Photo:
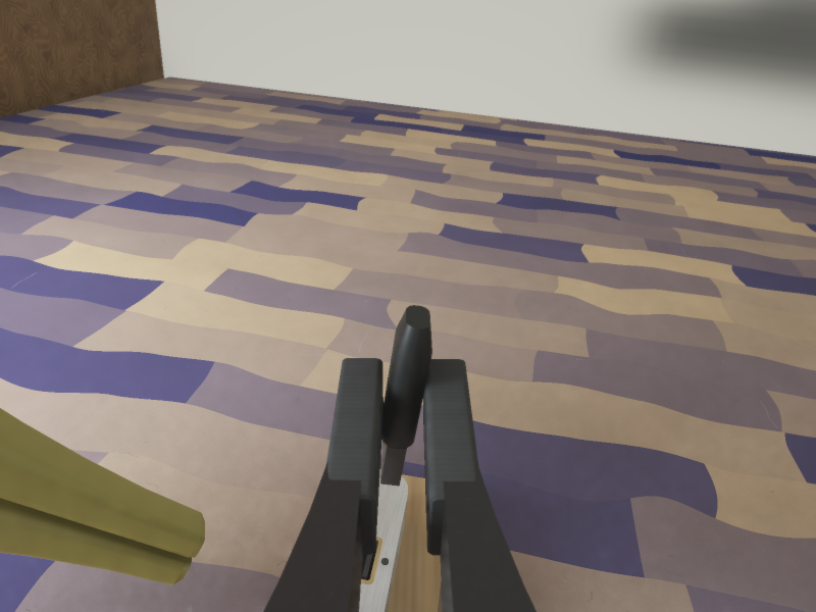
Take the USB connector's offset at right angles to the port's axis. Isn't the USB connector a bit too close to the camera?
No
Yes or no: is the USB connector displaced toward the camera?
No
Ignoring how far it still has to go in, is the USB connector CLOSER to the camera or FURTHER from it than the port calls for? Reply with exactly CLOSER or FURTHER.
FURTHER
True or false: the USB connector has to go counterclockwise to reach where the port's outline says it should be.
False.
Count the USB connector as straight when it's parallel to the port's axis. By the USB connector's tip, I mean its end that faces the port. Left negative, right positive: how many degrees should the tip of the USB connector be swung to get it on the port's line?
4°
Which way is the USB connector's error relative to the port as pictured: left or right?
Right
